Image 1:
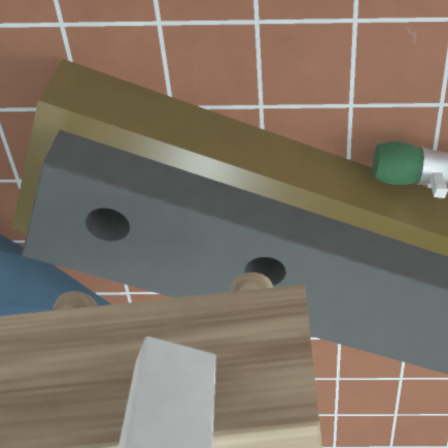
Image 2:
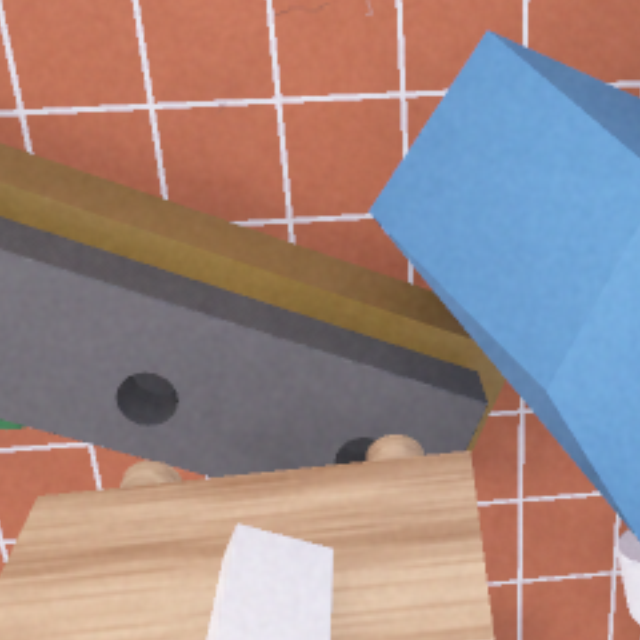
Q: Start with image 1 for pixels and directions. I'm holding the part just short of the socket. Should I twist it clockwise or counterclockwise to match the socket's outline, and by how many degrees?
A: Clockwise, 28.0 degrees.
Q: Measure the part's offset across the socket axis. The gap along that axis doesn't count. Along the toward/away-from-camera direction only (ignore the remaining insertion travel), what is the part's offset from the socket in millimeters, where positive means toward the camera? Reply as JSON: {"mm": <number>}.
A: {"mm": -1.7}
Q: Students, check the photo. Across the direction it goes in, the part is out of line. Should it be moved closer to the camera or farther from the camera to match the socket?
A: Closer
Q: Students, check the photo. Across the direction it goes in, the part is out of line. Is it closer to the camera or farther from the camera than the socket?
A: Farther
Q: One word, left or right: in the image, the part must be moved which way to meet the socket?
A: right
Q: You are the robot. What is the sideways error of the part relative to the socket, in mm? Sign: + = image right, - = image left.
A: -2.9 mm
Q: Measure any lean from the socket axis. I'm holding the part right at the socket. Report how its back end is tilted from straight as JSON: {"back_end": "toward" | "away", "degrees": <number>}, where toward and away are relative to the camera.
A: {"back_end": "toward", "degrees": 8.2}
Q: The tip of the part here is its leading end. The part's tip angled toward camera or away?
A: away
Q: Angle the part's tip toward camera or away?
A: toward
